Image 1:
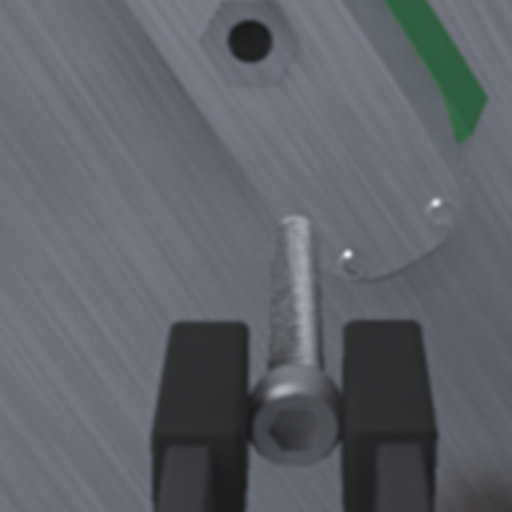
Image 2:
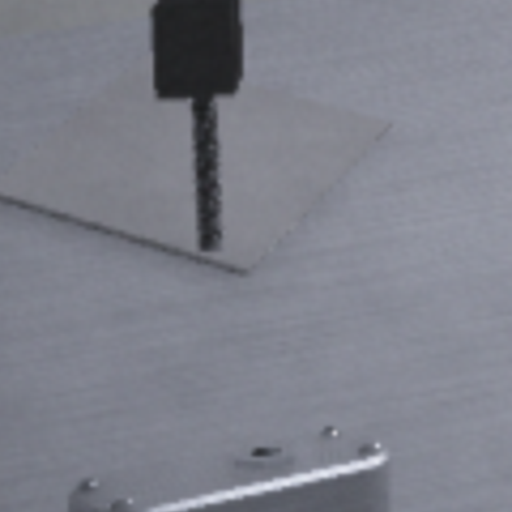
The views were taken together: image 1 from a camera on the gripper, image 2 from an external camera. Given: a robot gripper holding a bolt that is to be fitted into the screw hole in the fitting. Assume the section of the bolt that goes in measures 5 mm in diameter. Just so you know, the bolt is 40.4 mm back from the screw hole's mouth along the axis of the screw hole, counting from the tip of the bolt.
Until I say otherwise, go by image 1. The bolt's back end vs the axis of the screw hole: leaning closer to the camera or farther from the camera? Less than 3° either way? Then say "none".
none

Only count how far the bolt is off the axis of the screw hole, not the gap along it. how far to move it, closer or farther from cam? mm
closer, 7.7 mm

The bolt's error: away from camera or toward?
Away from the camera.

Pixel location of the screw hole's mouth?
[250, 41]

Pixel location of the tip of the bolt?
[297, 236]

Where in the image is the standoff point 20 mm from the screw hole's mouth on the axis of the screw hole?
[243, 95]

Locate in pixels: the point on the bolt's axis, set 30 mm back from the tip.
[295, 395]

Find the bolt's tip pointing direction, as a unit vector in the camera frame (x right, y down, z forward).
[-0.06, -0.29, 0.96]

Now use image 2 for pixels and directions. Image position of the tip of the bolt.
[210, 249]

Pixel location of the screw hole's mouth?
[265, 452]

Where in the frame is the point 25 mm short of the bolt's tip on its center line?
[204, 109]

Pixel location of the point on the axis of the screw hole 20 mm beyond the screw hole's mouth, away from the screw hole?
[261, 348]

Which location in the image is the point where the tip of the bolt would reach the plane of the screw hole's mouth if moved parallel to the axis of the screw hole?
[220, 463]

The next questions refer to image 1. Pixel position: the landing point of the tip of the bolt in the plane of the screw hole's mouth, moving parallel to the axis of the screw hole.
[298, 100]
